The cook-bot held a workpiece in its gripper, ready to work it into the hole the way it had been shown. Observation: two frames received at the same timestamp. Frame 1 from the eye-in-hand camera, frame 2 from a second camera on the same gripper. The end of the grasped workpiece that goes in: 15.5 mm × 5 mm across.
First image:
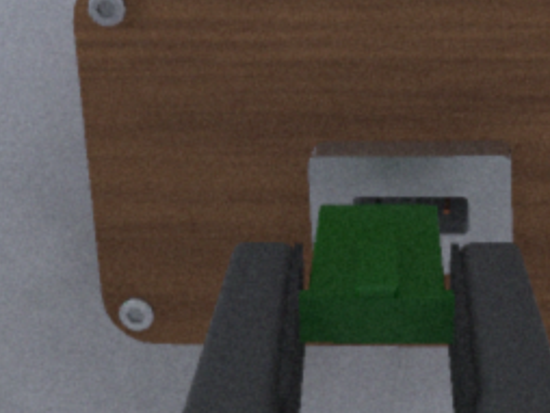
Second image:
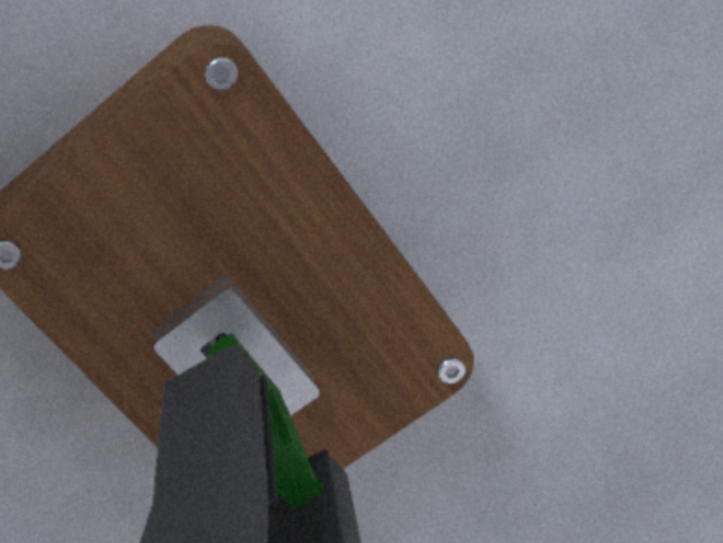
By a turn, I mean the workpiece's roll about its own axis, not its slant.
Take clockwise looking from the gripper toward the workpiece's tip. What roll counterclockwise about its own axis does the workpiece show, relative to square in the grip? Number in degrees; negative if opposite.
0
